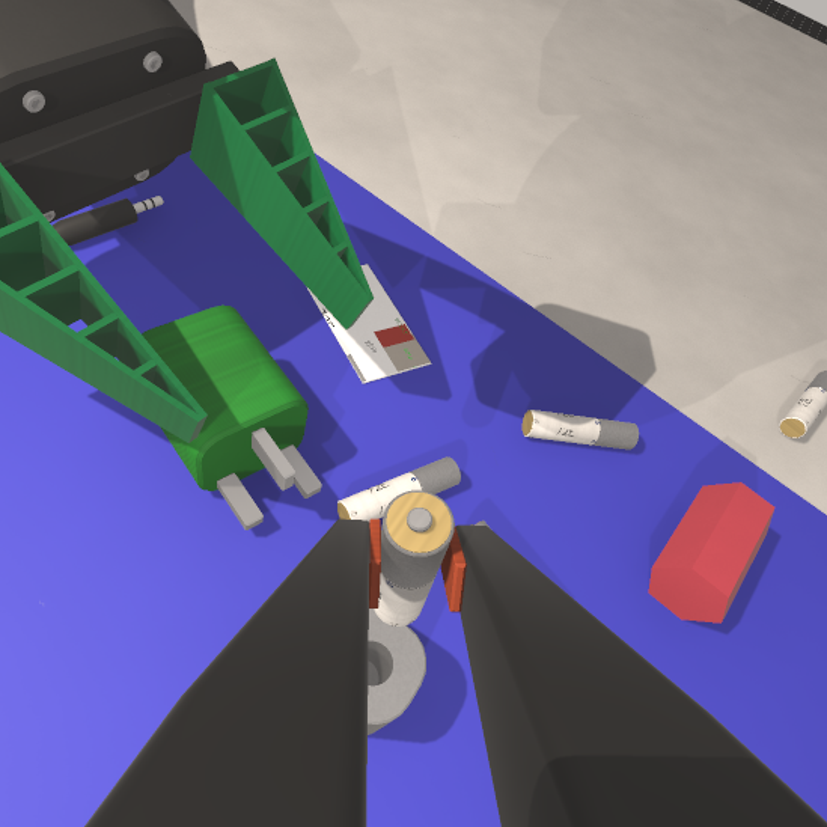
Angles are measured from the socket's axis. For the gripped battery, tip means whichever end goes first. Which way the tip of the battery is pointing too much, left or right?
It points too much to the right.

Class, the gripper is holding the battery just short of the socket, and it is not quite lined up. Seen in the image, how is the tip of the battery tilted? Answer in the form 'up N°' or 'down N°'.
up 3°

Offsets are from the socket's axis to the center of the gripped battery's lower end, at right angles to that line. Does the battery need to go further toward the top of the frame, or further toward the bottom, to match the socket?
Further toward the bottom

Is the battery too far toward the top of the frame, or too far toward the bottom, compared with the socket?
Too far toward the top

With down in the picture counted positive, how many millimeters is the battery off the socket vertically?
-4.3 mm

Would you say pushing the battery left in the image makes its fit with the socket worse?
Yes
